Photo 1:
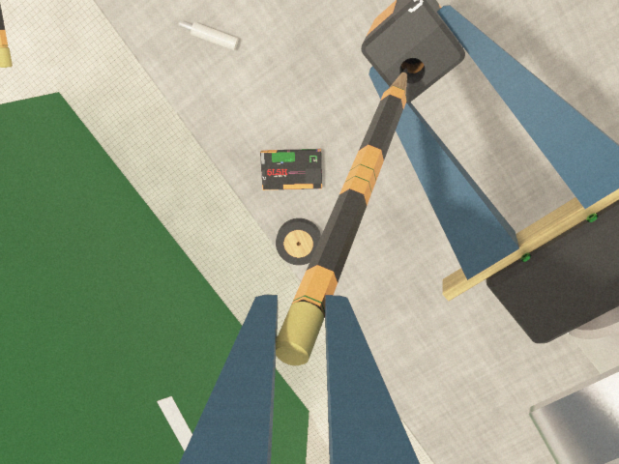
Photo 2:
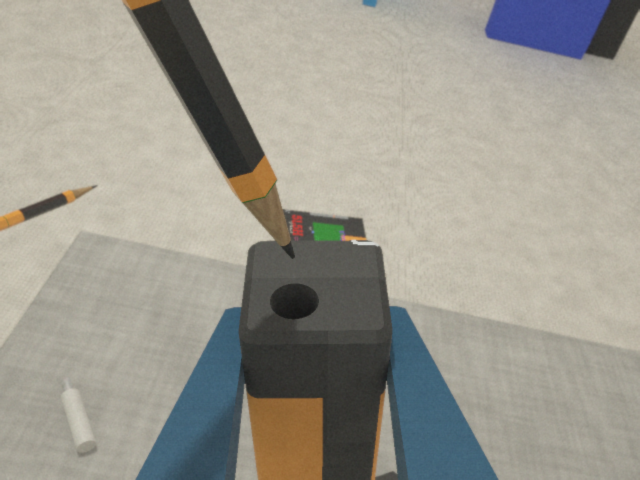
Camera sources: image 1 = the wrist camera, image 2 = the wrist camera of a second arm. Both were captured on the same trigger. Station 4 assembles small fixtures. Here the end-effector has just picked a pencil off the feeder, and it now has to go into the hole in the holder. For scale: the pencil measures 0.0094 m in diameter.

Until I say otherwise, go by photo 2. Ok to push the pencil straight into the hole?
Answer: No. Tilt the pencil's rear end 18 deg right and 6 deg away from the camera, pivoting on its leading end. Shift the pencil 4 mm towards the camera. Then push it straight in.
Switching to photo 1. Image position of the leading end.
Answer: (406, 69)
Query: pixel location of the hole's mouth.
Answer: (412, 70)
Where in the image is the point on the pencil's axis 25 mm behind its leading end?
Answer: (393, 100)
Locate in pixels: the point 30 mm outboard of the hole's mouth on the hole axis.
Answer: (411, 86)
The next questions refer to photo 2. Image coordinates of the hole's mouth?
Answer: (294, 300)
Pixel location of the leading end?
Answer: (293, 257)
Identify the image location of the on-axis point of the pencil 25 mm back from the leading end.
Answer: (248, 174)
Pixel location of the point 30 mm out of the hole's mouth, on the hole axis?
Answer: (290, 193)
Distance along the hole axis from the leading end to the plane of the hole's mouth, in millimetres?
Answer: 10 mm
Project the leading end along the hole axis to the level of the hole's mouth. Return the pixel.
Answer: (294, 289)
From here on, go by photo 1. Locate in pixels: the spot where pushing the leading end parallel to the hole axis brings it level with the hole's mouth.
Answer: (406, 64)
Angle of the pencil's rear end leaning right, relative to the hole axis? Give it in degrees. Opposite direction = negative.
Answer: -9
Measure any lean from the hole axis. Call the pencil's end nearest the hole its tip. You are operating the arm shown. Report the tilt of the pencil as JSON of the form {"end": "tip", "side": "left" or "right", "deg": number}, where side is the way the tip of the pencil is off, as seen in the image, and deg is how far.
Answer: {"end": "tip", "side": "right", "deg": 9}
